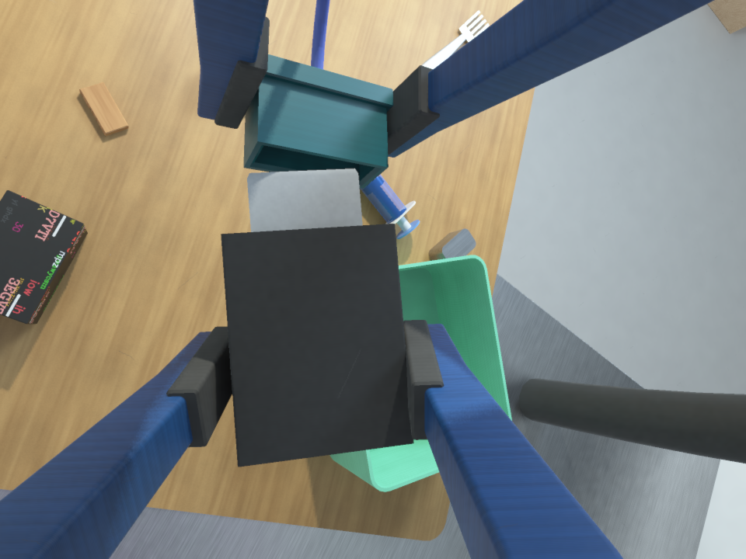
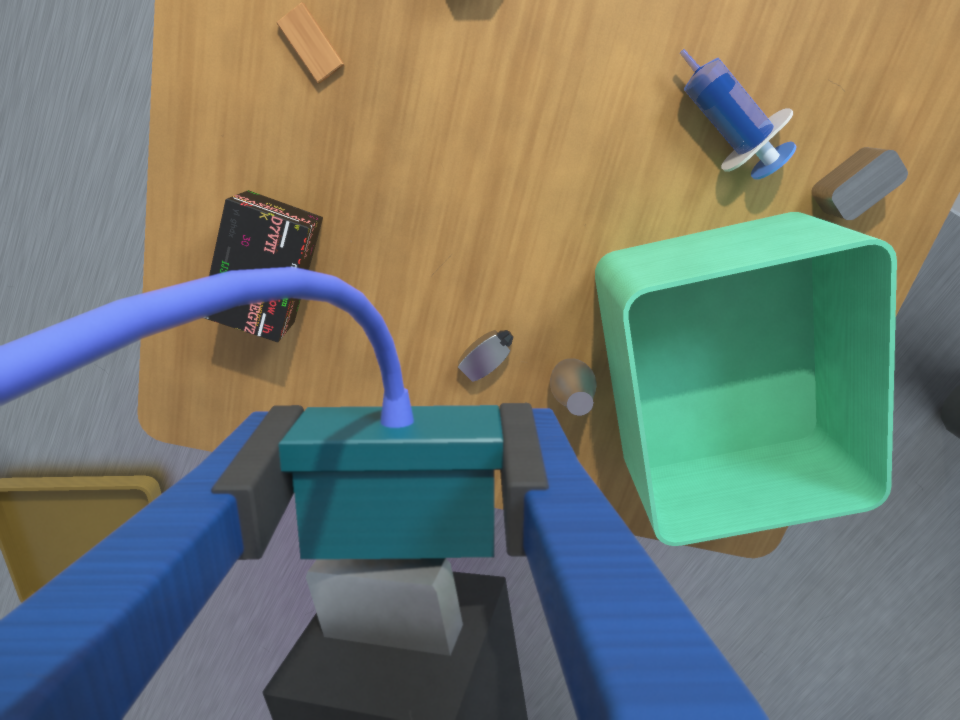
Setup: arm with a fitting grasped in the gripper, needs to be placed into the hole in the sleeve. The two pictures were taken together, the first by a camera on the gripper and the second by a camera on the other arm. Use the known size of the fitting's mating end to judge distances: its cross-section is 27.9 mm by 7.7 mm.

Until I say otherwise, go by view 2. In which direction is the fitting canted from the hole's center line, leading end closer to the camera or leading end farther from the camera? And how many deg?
Closer, 6.5°
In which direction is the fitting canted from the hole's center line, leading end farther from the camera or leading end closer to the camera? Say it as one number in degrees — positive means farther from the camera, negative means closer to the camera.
-6.5
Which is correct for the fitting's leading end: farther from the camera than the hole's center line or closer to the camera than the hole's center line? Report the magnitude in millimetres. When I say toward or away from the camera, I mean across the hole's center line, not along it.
Closer, 2.4 mm
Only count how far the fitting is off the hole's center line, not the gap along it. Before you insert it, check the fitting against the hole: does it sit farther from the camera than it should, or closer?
Closer
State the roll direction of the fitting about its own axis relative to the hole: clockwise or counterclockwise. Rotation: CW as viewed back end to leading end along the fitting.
Counterclockwise
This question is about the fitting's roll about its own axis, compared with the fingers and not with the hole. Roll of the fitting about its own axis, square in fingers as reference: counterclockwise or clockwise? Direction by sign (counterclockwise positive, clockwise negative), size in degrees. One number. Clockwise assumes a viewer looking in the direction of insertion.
-9.5
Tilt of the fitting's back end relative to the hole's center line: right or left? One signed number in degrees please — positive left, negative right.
-8.7
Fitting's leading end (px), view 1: (302, 174)
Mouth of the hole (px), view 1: (316, 167)
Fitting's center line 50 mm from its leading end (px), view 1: (318, 367)
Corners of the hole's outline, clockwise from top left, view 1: (264, 147), (376, 169), (359, 184), (254, 165)
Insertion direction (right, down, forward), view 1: [-0.03, -0.98, 0.22]
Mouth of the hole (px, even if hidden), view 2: (402, 536)
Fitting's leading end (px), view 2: (376, 564)
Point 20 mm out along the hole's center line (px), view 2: (406, 623)
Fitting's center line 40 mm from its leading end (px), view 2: (413, 709)
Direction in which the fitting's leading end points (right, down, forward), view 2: [-0.14, -0.91, -0.38]
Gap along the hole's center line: 4.3 mm
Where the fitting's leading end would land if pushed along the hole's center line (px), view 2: (374, 545)
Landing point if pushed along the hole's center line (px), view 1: (303, 159)
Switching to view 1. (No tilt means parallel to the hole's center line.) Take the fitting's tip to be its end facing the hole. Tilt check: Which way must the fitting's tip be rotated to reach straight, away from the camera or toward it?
The tip must be rotated 9.8° away from the camera.
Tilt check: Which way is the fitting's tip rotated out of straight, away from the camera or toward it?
The tip is rotated 9.8° toward the camera.
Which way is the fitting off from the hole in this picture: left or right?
left
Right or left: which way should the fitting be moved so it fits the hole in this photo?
right
